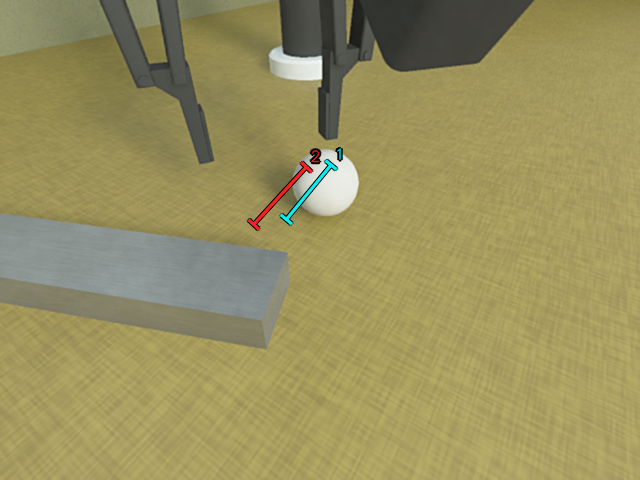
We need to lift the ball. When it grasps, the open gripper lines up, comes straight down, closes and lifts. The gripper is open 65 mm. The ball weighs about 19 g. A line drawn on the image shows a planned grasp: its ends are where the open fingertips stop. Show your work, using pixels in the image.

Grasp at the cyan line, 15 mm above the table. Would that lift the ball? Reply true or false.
Open fingertips: (286, 219) and (331, 164)
Way in: clear.
The fingers overlap it by 24 mm from their tips.
Width at the pads: 37 mm
Once gripped, the pads press on it about 10° from head-on.
Weight: about 19 g
Center of mass: (325, 183), 9 mm horizontally from the middle of where it's gripped
The pads can hold that.
Answer: true
